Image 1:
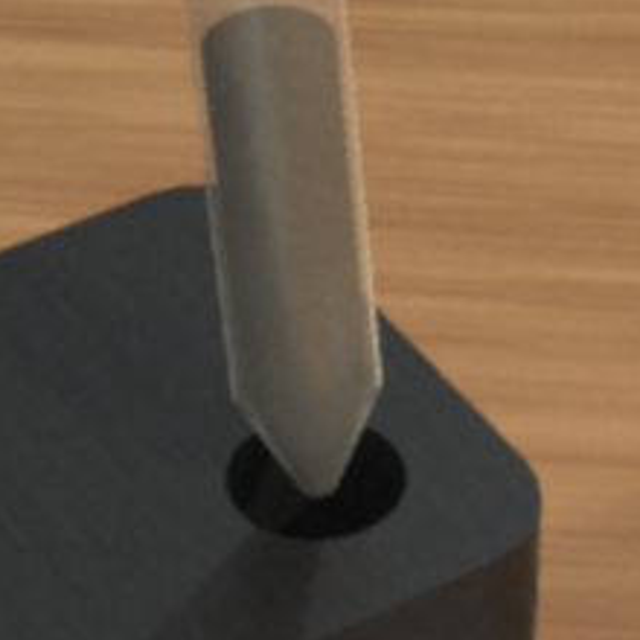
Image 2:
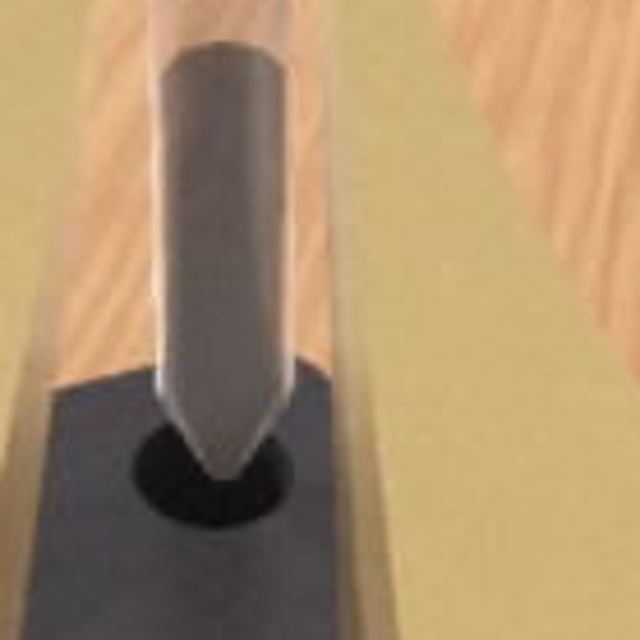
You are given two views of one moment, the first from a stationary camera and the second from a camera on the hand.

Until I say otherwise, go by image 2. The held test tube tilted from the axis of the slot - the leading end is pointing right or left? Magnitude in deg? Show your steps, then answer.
Leading end at (224,468)
50 mm back along its center line: (224,102)
If it were straight, that would be at (250,81)
The difference has a component of 25.2 px left
At about 10.0 px/mm, that's 25.2 / 10.0 = 2.5 mm
Its rear end leans asin(2.5 / 50) = 3° that way, so its leading end points right
=> right, 3 deg
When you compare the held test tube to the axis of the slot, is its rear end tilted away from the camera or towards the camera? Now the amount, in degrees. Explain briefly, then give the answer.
Leading end at (224,468)
50 mm back along its center line: (224,102)
If it were straight, that would be at (250,81)
The difference has a component of 20.3 px towards the camera
At about 5.23 px/mm, that's 20.3 / 5.23 = 3.9 mm
Its rear end leans asin(3.9 / 50) = 4° that way, so its leading end points away from the camera
=> towards, 4 deg
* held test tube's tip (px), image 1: (318,483)
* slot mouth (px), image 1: (316,477)
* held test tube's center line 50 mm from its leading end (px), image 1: (271,70)
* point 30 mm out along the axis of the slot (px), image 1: (315,246)
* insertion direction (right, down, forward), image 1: [-0.05, 0.77, 0.64]
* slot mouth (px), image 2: (212,470)
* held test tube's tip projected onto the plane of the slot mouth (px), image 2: (224,470)
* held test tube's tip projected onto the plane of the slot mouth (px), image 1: (318,486)
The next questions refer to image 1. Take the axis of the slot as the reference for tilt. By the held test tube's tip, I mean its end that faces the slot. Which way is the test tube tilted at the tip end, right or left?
Right
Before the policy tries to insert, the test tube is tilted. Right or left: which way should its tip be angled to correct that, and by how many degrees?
Left, 5 degrees
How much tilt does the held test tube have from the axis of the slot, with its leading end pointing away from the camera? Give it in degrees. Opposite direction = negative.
-3
